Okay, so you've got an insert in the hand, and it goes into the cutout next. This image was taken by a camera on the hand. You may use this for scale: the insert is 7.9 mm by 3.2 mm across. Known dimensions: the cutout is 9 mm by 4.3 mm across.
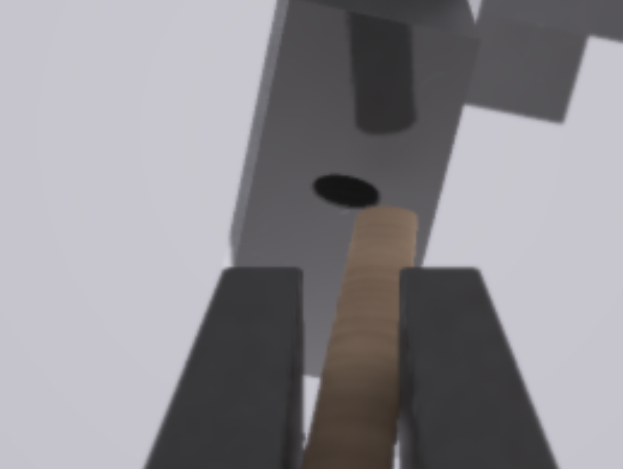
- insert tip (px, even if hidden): (387, 215)
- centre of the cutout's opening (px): (346, 191)
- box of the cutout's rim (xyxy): [313, 175, 379, 207]
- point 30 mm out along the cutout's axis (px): (341, 291)
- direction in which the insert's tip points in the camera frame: [0.09, -0.31, 0.95]
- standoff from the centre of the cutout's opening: 7.3 mm
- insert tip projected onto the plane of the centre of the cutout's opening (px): (386, 194)
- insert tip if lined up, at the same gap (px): (345, 212)

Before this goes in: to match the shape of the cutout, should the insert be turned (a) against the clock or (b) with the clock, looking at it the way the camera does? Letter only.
b

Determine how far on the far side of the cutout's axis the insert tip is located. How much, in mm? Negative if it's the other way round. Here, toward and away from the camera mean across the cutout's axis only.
0.4

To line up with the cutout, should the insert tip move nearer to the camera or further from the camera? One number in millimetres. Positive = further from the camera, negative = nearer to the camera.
-0.4

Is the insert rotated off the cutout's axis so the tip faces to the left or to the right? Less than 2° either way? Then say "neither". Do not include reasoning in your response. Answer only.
right

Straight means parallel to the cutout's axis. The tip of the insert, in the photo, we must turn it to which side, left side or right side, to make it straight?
left
